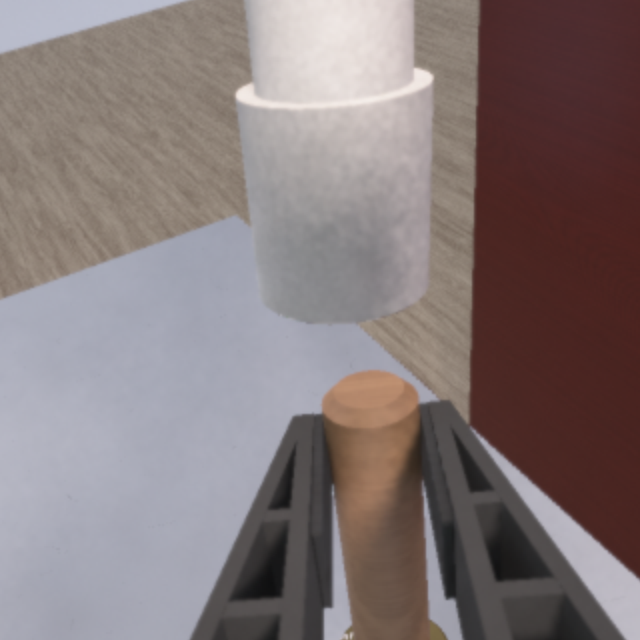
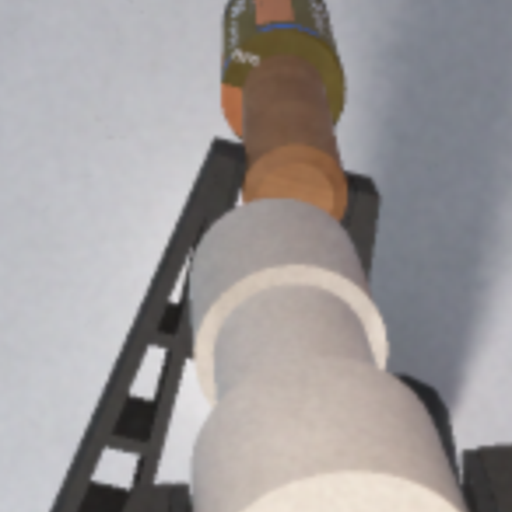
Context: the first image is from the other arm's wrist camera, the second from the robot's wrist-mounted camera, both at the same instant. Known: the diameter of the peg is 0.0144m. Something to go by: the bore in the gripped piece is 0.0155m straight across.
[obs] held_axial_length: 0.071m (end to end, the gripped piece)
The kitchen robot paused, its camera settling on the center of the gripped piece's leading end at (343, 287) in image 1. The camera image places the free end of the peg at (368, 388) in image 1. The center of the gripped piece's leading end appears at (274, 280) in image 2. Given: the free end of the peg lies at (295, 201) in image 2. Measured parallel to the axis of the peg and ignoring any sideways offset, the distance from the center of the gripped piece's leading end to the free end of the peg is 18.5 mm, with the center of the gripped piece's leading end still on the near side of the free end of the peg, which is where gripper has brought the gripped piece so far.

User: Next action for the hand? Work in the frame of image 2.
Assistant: Swing the gripped piece's tail end 3° to the left, pivoting on its leading end. Shift the gripped piece 3.6 mm to the right and 3.8 mm nearer to the camera. Then push it straight on.
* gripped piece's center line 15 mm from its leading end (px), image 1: (337, 165)
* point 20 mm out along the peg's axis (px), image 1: (356, 259)
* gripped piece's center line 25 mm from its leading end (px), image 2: (292, 362)
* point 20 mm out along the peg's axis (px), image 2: (301, 252)
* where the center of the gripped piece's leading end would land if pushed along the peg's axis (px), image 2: (271, 231)
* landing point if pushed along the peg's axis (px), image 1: (356, 408)
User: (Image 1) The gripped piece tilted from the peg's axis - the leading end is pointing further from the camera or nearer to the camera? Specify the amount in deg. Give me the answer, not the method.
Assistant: 1° nearer
